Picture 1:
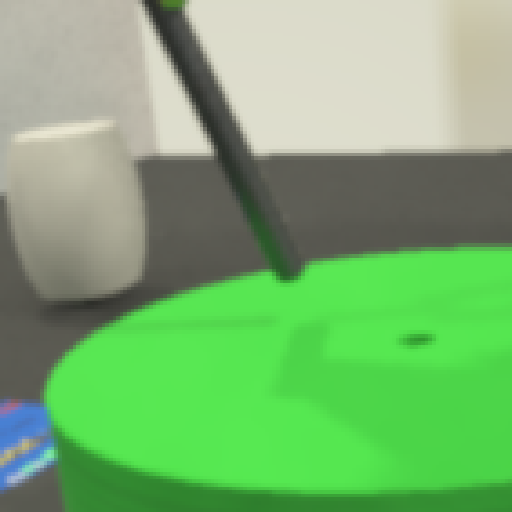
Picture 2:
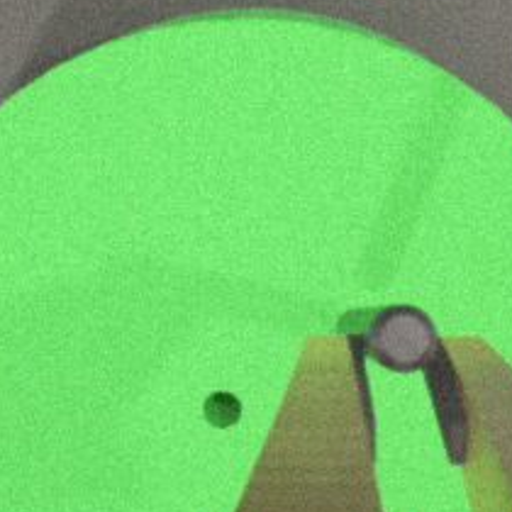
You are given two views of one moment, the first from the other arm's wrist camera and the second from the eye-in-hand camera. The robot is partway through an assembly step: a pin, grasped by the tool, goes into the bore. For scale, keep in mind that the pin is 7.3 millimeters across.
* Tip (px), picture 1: [294, 278]
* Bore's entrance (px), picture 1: [415, 339]
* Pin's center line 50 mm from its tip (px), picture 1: [187, 57]
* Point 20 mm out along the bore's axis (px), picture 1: [408, 238]
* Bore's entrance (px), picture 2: [222, 409]
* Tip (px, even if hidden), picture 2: [356, 328]
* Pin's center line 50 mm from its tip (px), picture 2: [383, 334]
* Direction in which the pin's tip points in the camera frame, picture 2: [0.02, 0.16, 0.99]
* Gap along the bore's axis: 9.6 mm
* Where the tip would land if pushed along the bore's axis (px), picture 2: [352, 310]
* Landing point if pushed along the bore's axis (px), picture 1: [299, 321]
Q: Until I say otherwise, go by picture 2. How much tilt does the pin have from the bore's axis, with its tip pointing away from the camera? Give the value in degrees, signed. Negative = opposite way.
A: 19
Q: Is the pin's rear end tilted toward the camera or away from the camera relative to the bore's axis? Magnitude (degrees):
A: Toward, 19°
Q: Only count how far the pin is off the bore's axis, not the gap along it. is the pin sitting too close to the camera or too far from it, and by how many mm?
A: too close to the camera, 19.2 mm
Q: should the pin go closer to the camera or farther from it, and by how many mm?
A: farther from the camera, 19.2 mm
